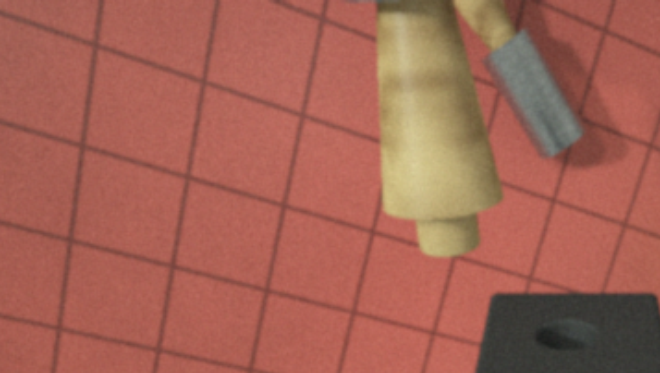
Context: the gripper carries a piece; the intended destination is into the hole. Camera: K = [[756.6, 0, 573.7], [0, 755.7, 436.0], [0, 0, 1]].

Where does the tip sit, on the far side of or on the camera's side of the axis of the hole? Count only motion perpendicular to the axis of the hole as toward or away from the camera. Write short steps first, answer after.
Tip at (450, 246), hole at (566, 334)
Gap along the axis ≈ 11.2 mm
Pushed straight in, it lands at (459, 332)
Its miss has a component of 6.6 px away from the camera
Scale that way ≈ 3.68 px/mm
Offset = 6.6 / 3.68 = 1.8 mm
So: far side

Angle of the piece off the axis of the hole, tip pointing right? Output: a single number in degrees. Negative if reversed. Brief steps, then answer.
Tip at (450, 246)
20 mm back along its center line: (422, 57)
If it were straight, that would be at (432, 57)
The difference has a component of 10.3 px left
At about 9.88 px/mm, that's 10.3 / 9.88 = 1.0 mm
Its tail end leans asin(1.0 / 20) = 3° that way, so its tip points right
So: 3

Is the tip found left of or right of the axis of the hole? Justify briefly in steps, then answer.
Tip at (450, 246), hole at (566, 334)
Gap along the axis ≈ 11.2 mm
Pushed straight in, it lands at (459, 332)
Its miss has a component of 107.1 px left
Scale that way ≈ 8.01 px/mm
Offset = 107.1 / 8.01 = 13.4 mm
So: left

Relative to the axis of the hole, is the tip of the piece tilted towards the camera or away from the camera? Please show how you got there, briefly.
If it were straight, the piece would be seen about 69° from end-on
It's seen about 72° from end-on
Its tail end leans 72 - 69 = 3° away from the camera, so its tip points towards the camera
So: towards

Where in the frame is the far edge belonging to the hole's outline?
(564, 320)

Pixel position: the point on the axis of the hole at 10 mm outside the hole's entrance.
(566, 258)

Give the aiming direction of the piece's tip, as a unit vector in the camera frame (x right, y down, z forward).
[0.06, 0.84, 0.55]
